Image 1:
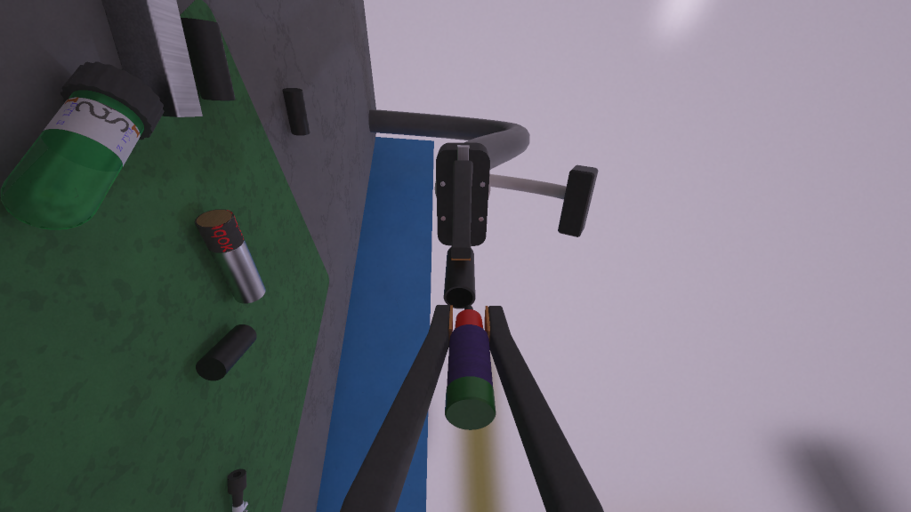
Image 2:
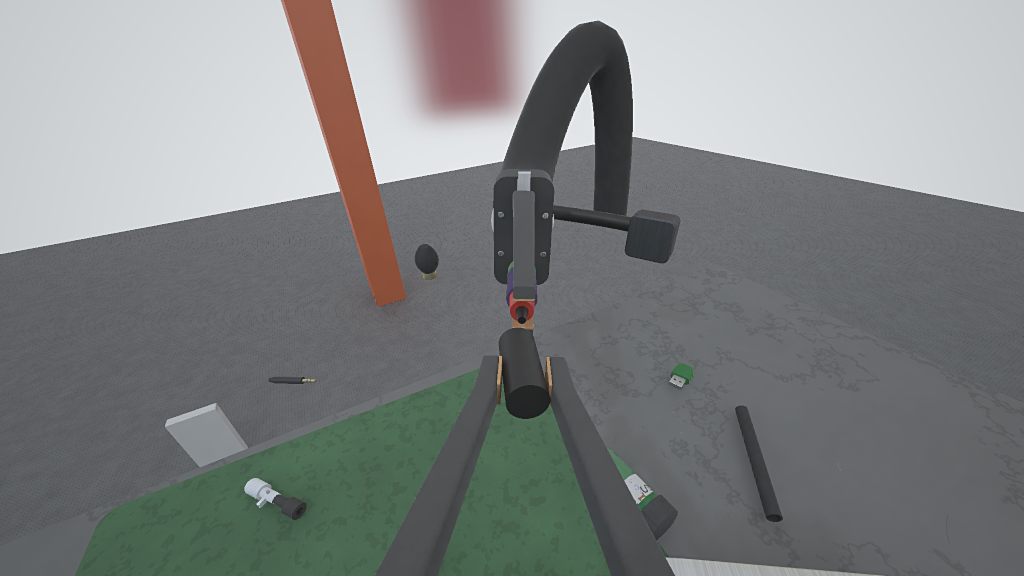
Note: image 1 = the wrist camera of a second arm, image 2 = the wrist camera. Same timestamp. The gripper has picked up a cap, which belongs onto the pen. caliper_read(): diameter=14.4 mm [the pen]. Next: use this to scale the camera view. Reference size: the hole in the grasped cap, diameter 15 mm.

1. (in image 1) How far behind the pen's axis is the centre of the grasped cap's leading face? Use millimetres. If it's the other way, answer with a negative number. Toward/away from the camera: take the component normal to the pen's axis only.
2.5
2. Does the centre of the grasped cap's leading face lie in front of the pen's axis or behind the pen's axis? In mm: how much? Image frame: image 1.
2.5 mm behind
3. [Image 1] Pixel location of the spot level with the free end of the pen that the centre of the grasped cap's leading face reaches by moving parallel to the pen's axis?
[459, 312]
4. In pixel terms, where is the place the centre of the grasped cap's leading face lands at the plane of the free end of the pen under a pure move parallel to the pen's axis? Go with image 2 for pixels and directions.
[516, 328]
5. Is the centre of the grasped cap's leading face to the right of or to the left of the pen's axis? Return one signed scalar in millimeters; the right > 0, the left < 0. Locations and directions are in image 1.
-5.0
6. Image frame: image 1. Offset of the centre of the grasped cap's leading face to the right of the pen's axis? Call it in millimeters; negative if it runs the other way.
-5.0
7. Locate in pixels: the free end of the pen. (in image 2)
[521, 320]
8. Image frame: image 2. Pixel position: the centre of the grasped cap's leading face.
[516, 342]
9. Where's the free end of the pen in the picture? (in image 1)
[468, 308]
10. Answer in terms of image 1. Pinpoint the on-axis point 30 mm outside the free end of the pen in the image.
[468, 277]
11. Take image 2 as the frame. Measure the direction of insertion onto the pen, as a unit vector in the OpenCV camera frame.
[0.02, -0.46, 0.89]
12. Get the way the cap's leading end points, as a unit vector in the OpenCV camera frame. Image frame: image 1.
[-0.02, 0.60, -0.80]
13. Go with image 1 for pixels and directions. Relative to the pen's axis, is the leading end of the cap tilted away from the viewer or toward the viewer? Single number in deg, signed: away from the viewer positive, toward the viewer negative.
7
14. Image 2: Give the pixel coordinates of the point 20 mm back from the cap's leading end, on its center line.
[521, 368]
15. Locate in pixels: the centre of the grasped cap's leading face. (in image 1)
[459, 297]
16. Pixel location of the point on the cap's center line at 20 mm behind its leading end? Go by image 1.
[460, 275]
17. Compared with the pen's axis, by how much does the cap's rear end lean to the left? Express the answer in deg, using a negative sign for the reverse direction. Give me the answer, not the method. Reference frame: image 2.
-7
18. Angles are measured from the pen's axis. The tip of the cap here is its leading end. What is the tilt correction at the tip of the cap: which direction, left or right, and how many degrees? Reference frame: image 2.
Right, 7°
